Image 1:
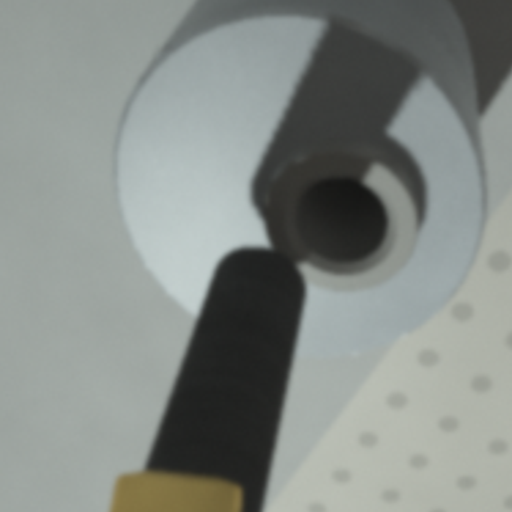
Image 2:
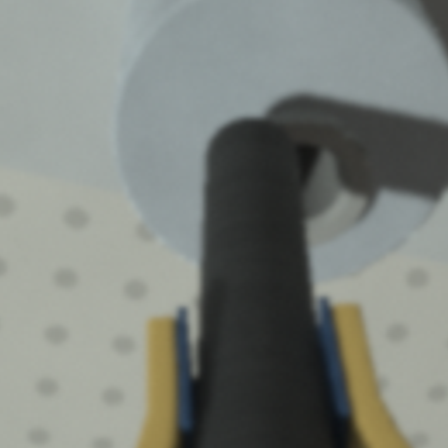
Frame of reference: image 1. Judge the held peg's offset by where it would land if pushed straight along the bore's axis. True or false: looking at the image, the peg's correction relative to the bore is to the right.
True
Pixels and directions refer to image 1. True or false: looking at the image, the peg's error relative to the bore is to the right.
False
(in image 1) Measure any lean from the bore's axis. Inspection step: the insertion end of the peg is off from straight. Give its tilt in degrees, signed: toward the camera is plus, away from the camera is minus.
2.0°
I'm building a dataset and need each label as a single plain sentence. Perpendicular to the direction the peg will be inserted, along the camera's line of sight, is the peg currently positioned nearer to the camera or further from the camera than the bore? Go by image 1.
It is positioned further from the camera.
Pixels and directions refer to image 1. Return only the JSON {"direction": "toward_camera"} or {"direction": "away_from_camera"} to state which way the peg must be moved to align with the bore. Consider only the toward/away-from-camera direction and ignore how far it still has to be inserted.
{"direction": "toward_camera"}
